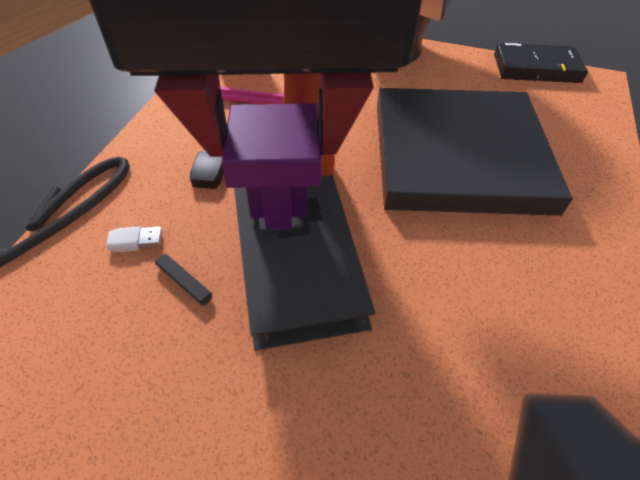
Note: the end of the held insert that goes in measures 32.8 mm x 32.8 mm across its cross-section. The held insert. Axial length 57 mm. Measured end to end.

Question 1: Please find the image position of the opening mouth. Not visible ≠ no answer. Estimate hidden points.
(289, 212)

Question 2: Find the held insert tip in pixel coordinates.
(279, 209)

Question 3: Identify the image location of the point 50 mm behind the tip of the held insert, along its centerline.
(273, 141)

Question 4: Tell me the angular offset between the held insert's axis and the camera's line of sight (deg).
44°

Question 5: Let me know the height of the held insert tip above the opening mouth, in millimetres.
1.8 mm

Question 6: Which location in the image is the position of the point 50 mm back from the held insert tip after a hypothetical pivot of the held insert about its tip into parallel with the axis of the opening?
(273, 142)

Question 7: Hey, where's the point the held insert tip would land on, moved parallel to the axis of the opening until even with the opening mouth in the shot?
(279, 211)

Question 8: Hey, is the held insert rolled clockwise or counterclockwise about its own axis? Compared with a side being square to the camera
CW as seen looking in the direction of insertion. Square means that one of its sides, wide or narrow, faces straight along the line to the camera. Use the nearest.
Clockwise

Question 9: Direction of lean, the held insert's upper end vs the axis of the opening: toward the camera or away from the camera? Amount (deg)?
Away, 1°

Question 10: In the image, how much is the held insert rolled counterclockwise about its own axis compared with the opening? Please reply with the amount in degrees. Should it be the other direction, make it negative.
-9

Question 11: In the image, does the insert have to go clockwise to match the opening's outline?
No.

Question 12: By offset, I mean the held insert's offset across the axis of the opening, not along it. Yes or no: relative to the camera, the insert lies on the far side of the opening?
Yes
